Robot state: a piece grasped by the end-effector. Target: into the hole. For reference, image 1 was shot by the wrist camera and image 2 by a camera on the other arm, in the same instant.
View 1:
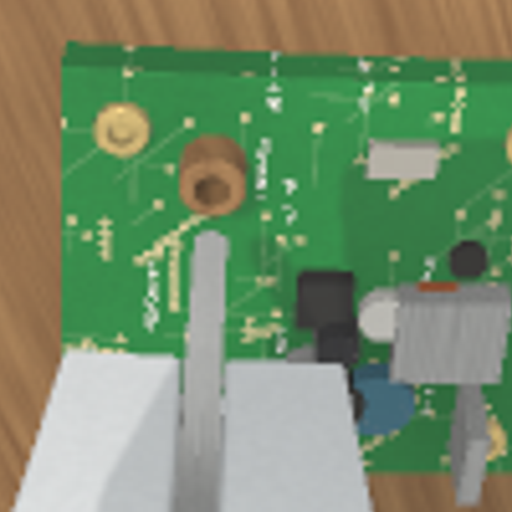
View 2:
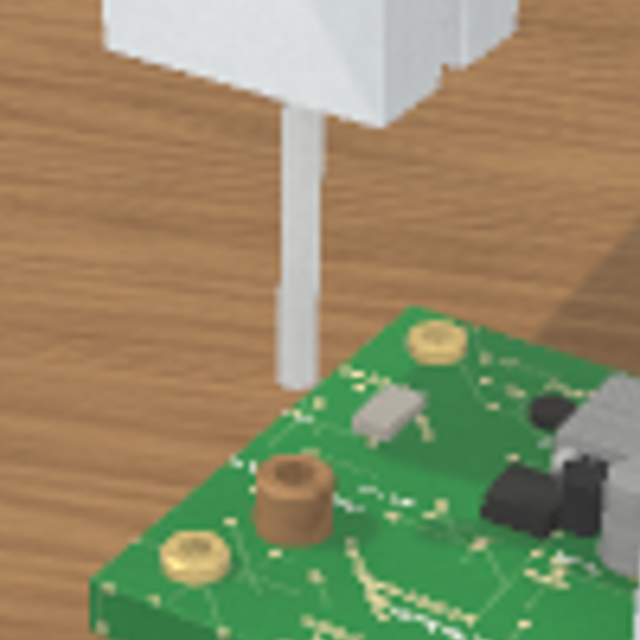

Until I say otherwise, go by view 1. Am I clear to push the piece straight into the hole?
Yes. It's lined up and straight, so guide it straight in.
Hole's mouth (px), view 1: (212, 191)
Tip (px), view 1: (210, 243)
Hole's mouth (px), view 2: (294, 472)
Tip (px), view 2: (297, 381)
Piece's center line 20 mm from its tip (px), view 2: (303, 127)
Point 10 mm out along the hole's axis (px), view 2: (297, 355)
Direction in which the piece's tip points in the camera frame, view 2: [-0.03, 0.83, 0.55]
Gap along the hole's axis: 7.8 mm
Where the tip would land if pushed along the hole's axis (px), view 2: (295, 471)
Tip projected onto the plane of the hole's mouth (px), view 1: (213, 191)
